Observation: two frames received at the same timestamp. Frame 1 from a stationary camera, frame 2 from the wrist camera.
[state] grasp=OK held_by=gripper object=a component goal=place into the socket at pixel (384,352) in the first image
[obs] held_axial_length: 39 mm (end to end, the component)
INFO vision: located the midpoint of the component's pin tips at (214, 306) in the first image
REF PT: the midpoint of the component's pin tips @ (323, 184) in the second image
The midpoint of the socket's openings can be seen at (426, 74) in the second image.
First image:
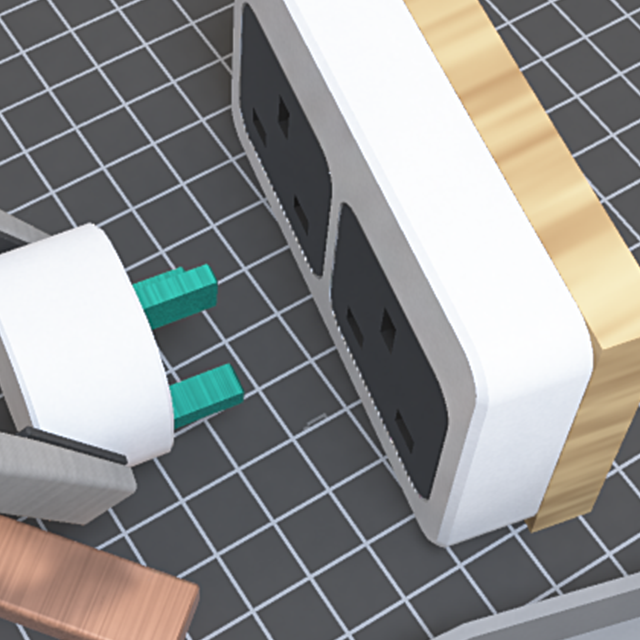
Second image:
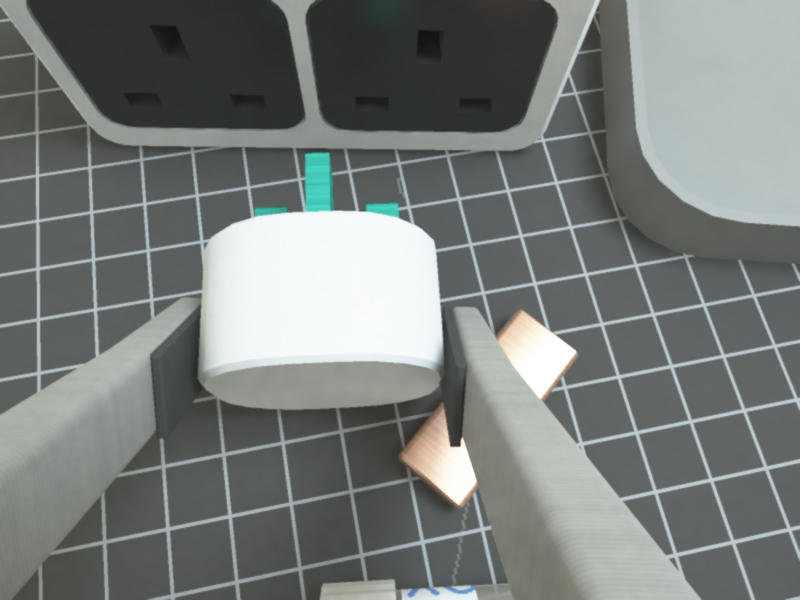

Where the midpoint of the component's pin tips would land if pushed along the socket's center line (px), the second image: (328, 78)
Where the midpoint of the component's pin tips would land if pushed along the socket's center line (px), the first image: (339, 266)
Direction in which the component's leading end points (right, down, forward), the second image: [-0.05, -0.94, 0.32]
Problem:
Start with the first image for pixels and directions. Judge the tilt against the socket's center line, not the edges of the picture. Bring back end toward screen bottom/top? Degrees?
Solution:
Toward screen top, 3°
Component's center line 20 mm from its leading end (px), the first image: (109, 345)
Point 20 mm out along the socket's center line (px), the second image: (428, 162)
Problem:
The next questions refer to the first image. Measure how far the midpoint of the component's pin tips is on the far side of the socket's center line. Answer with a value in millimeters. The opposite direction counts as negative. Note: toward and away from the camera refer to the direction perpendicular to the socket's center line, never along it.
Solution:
+11
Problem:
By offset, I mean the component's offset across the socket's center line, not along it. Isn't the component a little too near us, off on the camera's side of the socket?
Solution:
No
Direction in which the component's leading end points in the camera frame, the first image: [0.92, -0.32, 0.23]
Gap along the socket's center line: 24 mm
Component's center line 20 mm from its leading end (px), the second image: (325, 284)
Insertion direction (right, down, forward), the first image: [0.94, -0.27, 0.21]
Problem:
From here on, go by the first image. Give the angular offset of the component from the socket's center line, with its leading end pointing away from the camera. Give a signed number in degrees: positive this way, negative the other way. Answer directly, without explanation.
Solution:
+1
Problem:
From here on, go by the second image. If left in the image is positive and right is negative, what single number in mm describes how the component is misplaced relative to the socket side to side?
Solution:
+20 mm
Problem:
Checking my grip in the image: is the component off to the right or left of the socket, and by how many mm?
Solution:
Left, 20 mm
